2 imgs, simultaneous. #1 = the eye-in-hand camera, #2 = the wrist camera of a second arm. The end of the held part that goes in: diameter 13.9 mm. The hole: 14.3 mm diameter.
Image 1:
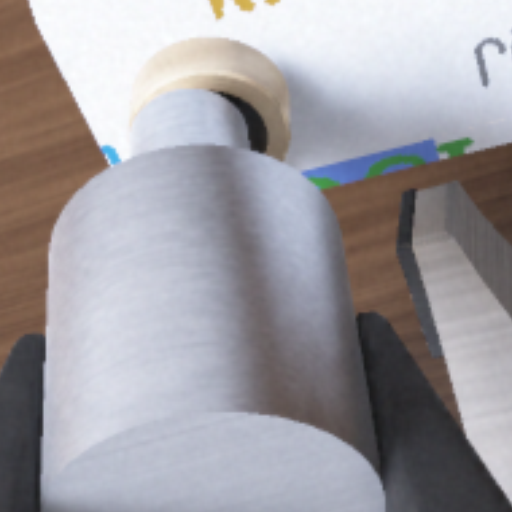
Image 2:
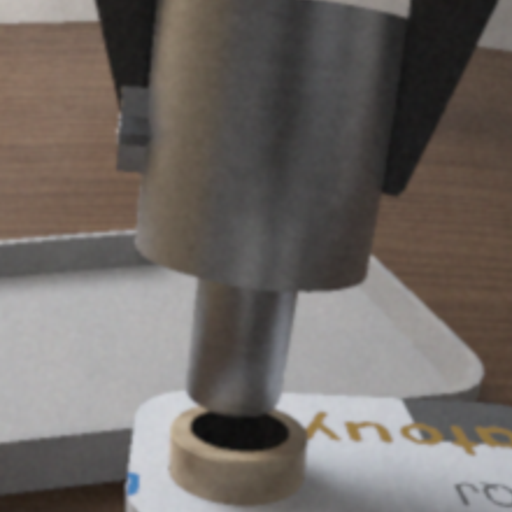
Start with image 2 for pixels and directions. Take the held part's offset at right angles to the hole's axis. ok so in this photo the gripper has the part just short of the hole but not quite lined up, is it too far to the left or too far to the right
too far to the left
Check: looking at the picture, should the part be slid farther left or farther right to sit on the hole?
Farther right
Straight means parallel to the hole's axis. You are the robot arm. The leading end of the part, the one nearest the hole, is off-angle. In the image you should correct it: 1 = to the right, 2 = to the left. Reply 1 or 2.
1
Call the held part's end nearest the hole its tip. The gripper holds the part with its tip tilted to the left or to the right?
The tip is tilted to the left.
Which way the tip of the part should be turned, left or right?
It should be turned to the right.
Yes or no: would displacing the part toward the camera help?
Yes
